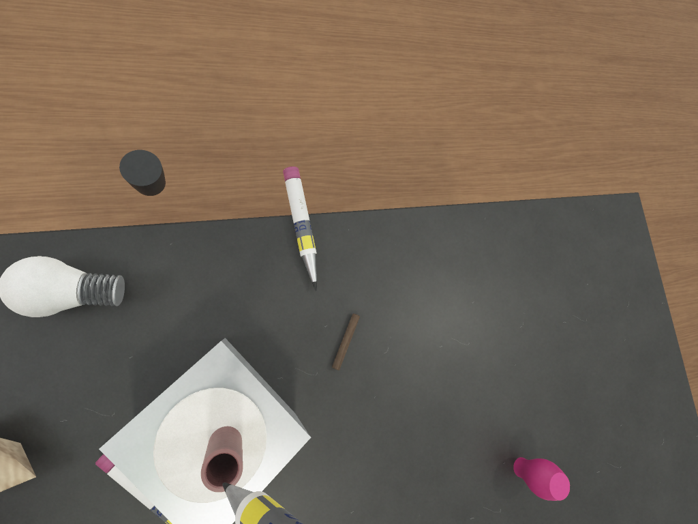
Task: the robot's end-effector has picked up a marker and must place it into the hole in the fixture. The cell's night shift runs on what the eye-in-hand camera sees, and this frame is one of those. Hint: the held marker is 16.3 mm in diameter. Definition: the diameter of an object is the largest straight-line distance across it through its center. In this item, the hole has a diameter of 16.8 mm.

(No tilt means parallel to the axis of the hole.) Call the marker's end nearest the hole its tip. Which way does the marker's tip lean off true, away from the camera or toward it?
Away

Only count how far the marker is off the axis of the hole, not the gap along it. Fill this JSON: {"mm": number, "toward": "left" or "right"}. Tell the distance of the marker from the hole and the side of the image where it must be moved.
{"mm": 1.7, "toward": "left"}

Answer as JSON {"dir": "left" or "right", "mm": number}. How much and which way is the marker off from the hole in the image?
{"dir": "right", "mm": 1.7}

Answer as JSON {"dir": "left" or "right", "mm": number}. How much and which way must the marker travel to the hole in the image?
{"dir": "left", "mm": 1.7}

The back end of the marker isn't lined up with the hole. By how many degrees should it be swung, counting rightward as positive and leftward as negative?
-21°
